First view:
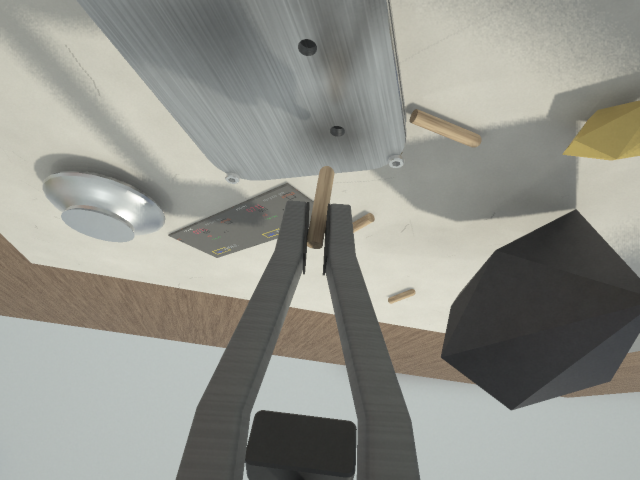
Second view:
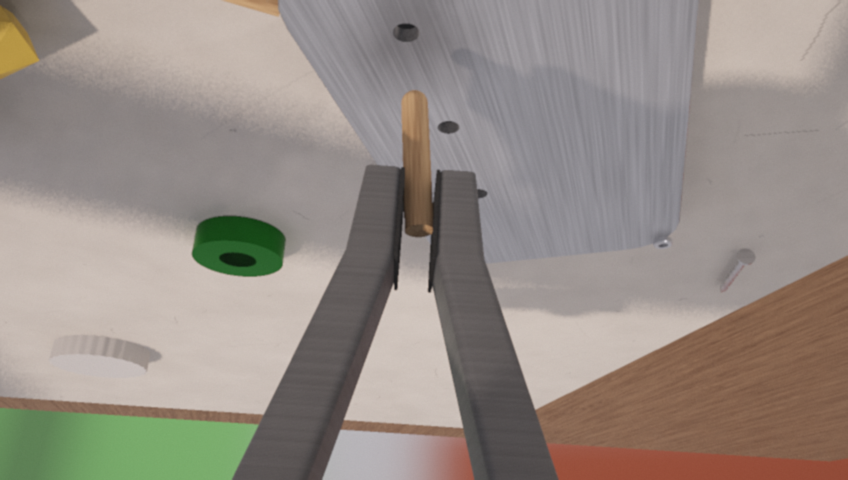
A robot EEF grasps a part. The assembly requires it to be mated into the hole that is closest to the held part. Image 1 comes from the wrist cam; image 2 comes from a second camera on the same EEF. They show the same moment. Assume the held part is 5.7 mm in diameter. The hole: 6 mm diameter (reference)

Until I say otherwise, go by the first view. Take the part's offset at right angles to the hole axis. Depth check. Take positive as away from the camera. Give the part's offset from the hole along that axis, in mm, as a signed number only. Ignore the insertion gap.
+0.8

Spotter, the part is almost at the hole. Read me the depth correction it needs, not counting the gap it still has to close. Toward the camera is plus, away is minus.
+0.8 mm

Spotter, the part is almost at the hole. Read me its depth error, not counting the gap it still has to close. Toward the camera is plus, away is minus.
-0.8 mm

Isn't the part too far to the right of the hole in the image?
No

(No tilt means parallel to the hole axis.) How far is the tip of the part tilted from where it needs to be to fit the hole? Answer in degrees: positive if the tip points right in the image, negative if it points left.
+3.1°
